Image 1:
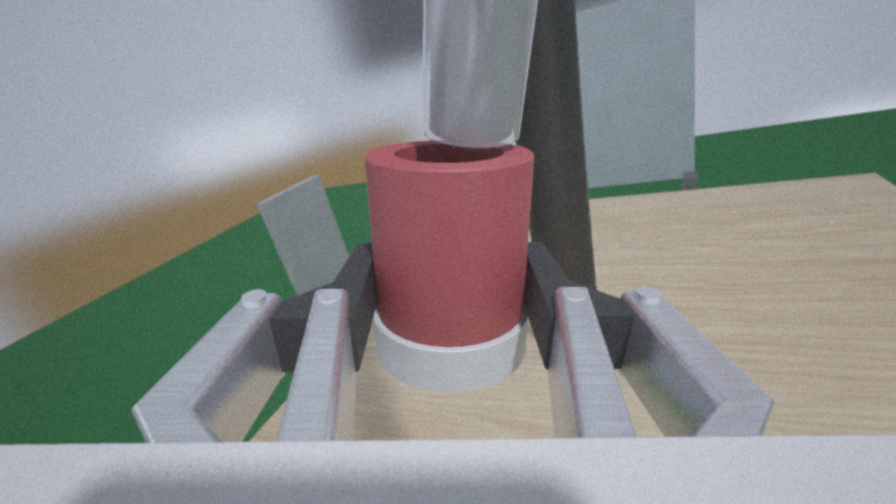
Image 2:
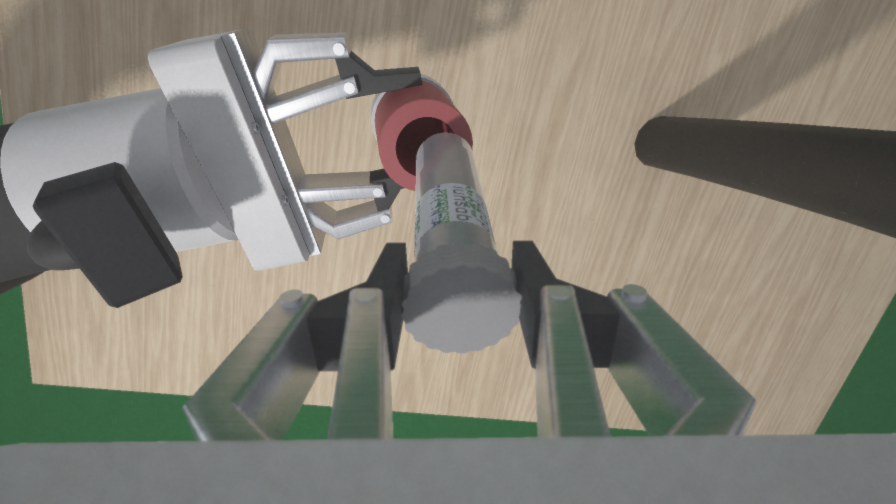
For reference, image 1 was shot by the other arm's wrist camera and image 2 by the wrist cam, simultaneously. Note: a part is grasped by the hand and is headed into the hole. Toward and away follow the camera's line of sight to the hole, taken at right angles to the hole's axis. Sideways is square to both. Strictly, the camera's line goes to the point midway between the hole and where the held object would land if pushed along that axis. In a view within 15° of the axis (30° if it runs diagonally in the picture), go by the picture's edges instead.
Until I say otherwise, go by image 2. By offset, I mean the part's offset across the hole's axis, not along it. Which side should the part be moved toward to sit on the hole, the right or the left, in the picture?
left
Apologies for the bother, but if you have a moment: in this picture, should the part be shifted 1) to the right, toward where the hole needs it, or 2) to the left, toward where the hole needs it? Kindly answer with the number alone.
2
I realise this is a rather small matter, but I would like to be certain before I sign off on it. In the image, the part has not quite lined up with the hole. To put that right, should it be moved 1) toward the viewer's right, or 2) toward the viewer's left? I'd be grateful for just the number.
2
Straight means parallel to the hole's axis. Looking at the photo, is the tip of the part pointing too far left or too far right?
It's pointing too far right.
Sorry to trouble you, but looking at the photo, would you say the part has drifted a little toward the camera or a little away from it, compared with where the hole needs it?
away
